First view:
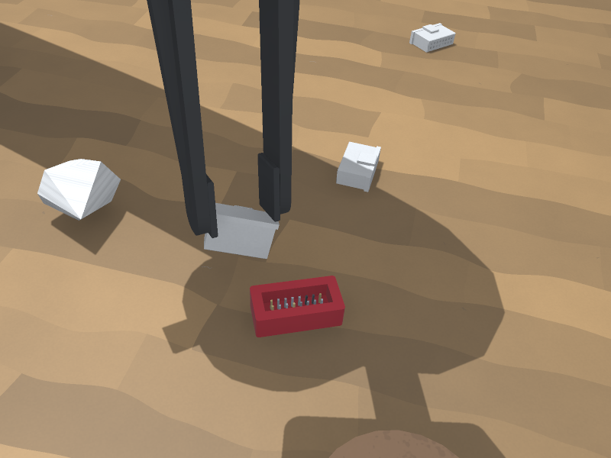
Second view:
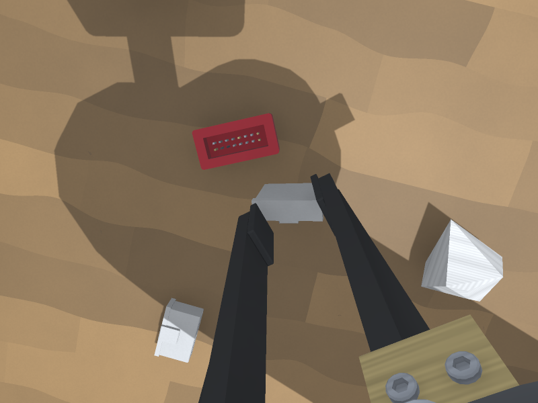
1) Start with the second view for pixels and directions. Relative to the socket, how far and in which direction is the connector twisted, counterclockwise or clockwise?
It's twisted 6.8° clockwise.
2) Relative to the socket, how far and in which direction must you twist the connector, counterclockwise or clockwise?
Twist it 6.8° counterclockwise.
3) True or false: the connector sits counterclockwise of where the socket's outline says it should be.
False.
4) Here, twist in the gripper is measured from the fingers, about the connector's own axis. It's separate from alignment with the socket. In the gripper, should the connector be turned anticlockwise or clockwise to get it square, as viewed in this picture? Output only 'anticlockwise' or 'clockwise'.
anticlockwise
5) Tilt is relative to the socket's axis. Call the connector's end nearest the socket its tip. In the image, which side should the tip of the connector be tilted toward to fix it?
Left
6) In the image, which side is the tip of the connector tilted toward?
Right
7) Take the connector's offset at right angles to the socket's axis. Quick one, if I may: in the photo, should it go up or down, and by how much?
Up, 18 mm
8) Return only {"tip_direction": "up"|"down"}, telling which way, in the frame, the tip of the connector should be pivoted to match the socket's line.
{"tip_direction": "down"}
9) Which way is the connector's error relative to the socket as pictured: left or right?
Right
